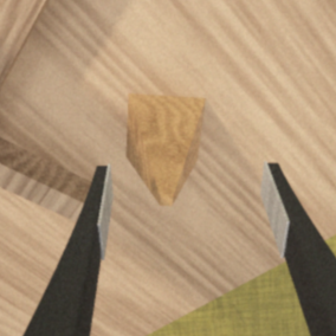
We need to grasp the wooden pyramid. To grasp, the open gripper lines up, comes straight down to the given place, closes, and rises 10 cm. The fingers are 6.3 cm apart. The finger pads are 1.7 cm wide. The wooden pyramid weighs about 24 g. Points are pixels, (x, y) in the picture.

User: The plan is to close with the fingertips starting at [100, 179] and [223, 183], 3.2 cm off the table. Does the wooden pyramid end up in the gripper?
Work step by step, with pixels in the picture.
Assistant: Way in: clear.
The fingers overlap it by 2.6 cm from their tips.
Width at the pads: 2.1 cm
Once gripped, the pads press on it about 20° from head-on.
Weight: about 24 g
Center of mass: [164, 145], 0.7 cm horizontally from the middle of where it's gripped
The pads can hold that.
Answer: Yes
